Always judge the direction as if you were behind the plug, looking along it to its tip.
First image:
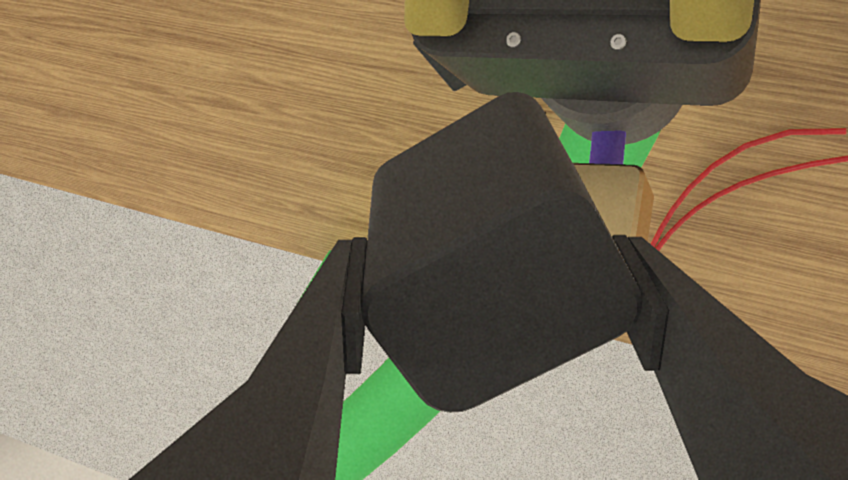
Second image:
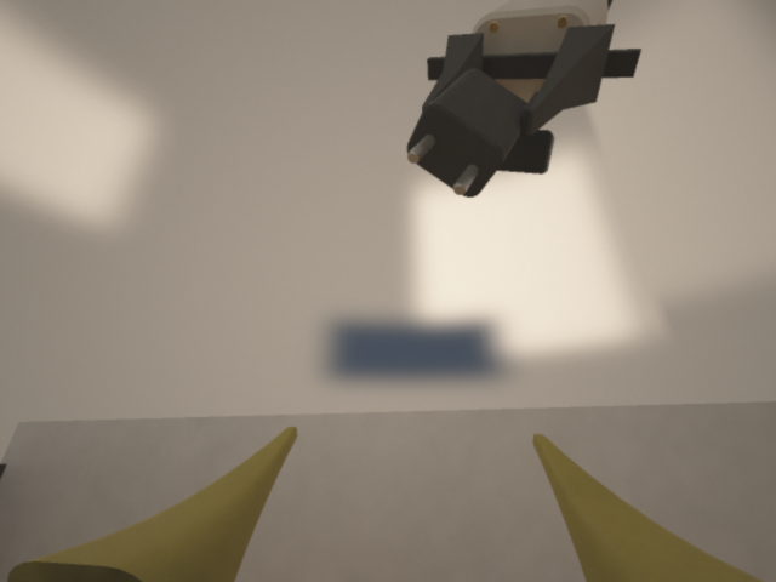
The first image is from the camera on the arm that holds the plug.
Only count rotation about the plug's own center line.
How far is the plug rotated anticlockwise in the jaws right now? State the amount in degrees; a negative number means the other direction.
31
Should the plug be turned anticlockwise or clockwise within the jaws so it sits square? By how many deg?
31° clockwise
